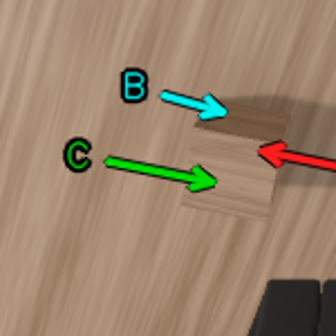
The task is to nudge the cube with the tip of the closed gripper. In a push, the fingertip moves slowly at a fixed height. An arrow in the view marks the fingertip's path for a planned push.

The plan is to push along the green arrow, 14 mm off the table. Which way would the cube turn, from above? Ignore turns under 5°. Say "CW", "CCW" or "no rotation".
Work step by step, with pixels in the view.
The push goes from (108, 161) to (211, 182).
In the view, it goes mostly right.
The center of mass is at (238, 158).
The push's line passes below the center of mass.
Pushing right, below the center of mass, turns it counterclockwise.
Answer: CCW
